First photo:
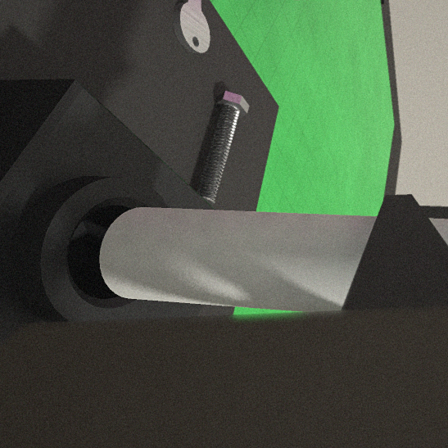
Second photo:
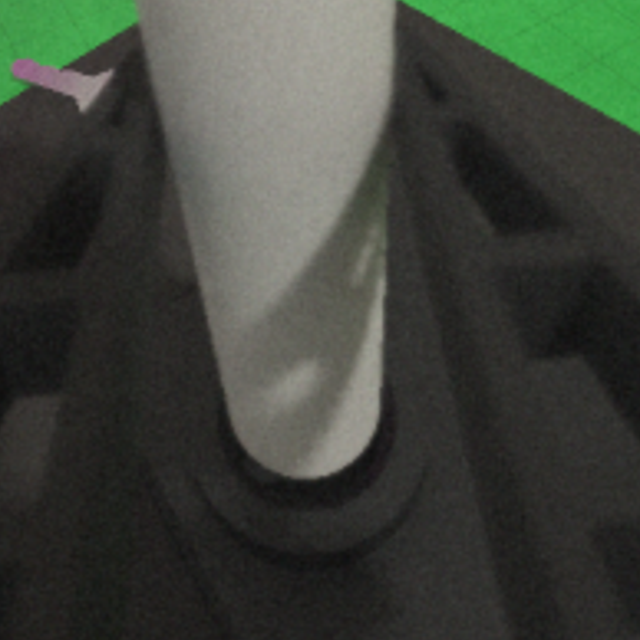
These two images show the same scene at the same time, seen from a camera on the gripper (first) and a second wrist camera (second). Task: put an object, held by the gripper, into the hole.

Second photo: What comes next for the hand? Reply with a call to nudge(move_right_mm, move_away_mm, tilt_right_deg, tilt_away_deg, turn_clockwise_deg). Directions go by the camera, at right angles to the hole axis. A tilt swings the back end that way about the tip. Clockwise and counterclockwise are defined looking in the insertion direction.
nudge(0.2, 0.0, 0, 0, 0)
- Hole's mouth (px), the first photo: (122, 251)
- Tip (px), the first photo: (142, 252)
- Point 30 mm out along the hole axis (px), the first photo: (240, 258)
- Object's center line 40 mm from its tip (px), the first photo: (304, 261)
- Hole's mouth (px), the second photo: (306, 411)
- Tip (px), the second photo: (303, 395)
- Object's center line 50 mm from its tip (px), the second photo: (282, 176)
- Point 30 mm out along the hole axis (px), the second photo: (296, 303)
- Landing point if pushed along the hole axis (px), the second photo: (305, 411)
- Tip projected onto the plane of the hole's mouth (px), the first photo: (122, 251)

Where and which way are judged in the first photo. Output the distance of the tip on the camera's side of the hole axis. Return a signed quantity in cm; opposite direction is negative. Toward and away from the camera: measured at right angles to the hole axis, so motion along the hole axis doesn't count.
0.01
